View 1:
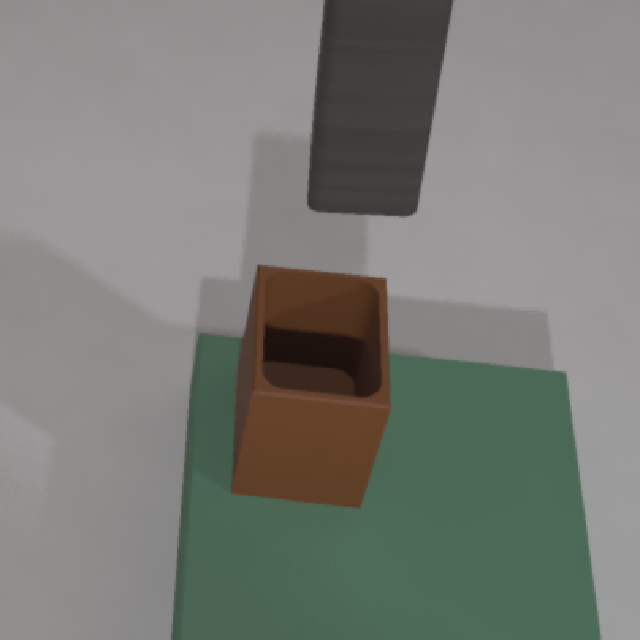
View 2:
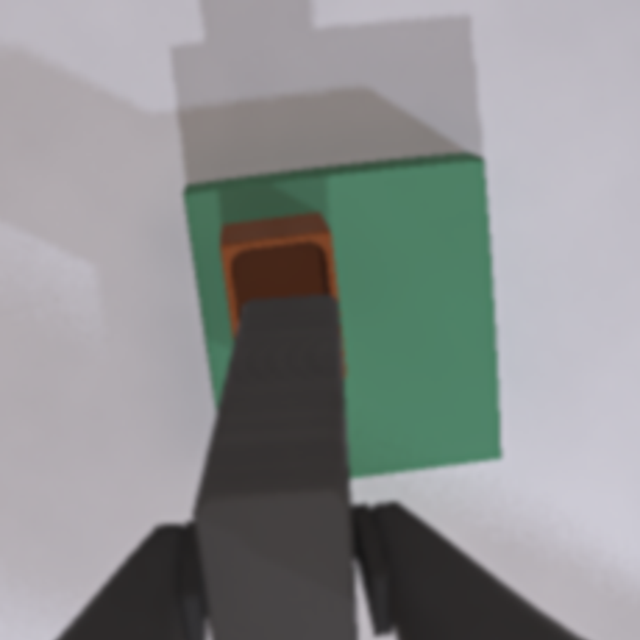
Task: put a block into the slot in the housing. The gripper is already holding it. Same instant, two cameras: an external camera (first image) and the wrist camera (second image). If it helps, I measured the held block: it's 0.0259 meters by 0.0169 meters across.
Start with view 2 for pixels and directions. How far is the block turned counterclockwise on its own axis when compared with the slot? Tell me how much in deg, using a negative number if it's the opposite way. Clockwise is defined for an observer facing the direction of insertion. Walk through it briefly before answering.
Across its tip, its midline runs from [250, 369] to [341, 363]
Matched to the slot, that would run from [250, 370] to [340, 361]
So it's rolled about 2° clockwise
Answer: -2
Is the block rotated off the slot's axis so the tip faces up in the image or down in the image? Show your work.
Tip at [295, 366]
50 mm back along its center line: [286, 501]
If it were straight, that would be at [319, 481]
The difference has a component of 21.2 px down in the image
At about 7.01 px/mm, that's 21.2 / 7.01 = 3.0 mm
Its tail end leans asin(3.0 / 50) = 3° that way, so its tip points up in the image
Answer: up
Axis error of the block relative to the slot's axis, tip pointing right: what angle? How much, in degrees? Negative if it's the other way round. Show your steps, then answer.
Tip at [295, 366]
50 mm back along its center line: [286, 501]
If it were straight, that would be at [319, 481]
The difference has a component of 31.9 px left
At about 7.69 px/mm, that's 31.9 / 7.69 = 4.1 mm
Its tail end leans asin(4.1 / 50) = 5° that way, so its tip points right
Answer: 5
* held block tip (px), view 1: [363, 160]
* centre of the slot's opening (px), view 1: [321, 332]
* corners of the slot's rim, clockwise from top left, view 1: [265, 269], [378, 281], [382, 399], [261, 386]
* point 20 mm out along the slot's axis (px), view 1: [342, 250]
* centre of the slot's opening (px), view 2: [284, 312]
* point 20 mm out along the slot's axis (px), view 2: [290, 337]
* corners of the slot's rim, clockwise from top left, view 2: [227, 251], [325, 239], [339, 371], [246, 383]
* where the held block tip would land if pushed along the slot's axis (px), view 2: [284, 311]
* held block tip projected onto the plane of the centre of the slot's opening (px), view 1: [321, 331]
